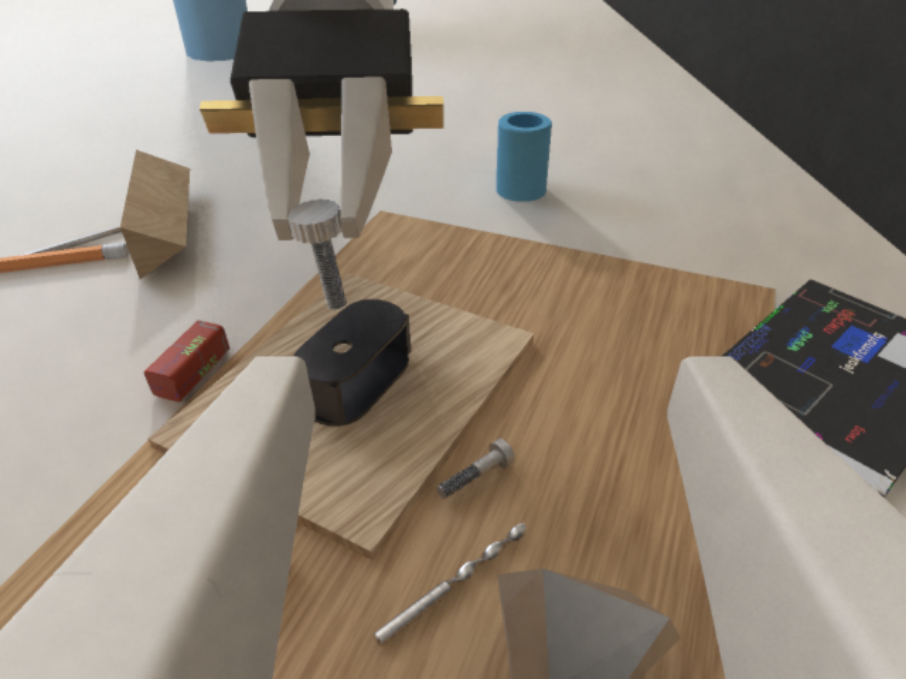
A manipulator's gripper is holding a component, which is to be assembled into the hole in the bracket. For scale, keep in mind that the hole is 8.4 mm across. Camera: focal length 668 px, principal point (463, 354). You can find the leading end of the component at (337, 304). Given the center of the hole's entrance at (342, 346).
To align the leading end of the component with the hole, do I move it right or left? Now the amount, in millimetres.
0.5 mm left
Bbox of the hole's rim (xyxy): [332, 340, 352, 352]
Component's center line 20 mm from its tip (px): (326, 263)
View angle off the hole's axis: 51°
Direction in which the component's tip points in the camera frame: [0.08, 0.76, 0.65]
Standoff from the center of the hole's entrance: 19.6 mm
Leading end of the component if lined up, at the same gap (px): (336, 308)
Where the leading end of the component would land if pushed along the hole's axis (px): (342, 342)
